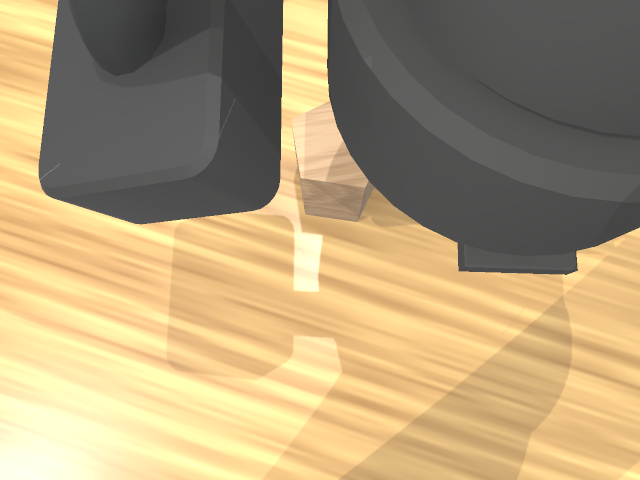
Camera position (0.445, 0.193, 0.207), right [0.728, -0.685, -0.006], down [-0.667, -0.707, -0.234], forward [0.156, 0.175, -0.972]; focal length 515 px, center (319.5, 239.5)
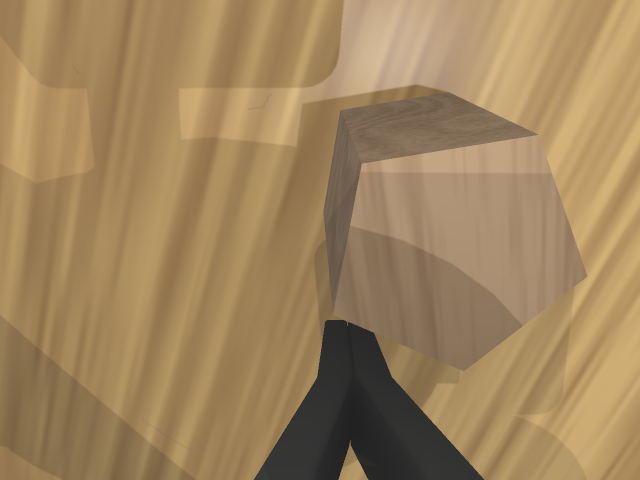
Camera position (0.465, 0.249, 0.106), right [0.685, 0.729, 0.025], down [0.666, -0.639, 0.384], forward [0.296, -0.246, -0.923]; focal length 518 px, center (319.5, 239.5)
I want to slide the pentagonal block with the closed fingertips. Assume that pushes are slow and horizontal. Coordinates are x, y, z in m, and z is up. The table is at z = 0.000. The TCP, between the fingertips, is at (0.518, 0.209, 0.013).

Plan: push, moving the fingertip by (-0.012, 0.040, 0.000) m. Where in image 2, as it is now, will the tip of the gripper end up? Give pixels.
(462, 192)

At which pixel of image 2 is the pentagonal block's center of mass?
(423, 206)

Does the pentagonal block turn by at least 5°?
Yes.

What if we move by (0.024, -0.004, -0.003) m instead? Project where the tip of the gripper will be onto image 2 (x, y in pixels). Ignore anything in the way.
(400, 417)
